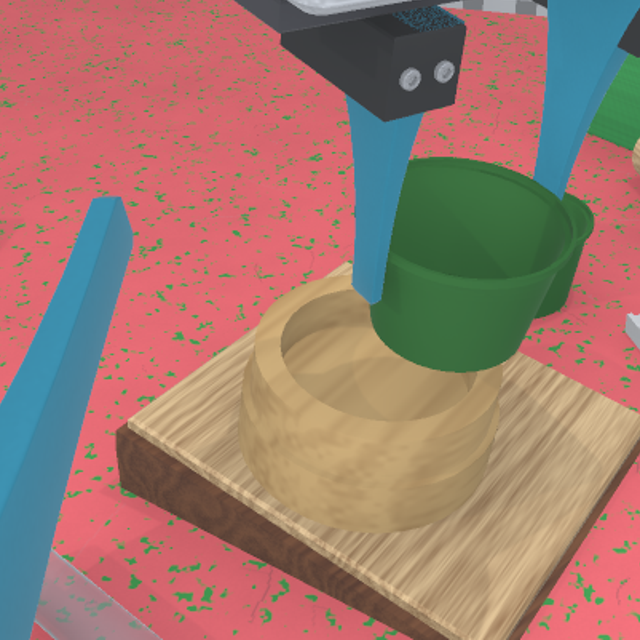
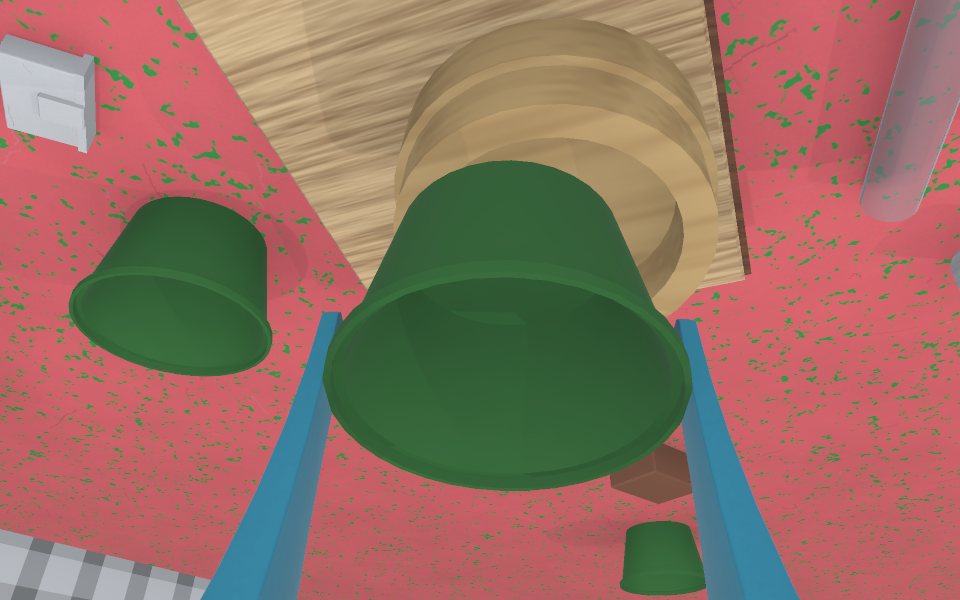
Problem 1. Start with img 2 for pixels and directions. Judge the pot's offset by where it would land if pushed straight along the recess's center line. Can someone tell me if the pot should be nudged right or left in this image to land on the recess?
It should be nudged right.
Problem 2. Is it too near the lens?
Yes
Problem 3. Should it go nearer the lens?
No
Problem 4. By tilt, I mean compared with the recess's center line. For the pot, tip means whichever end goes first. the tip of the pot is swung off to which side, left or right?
left
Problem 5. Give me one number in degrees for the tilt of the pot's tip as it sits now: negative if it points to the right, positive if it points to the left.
+2°
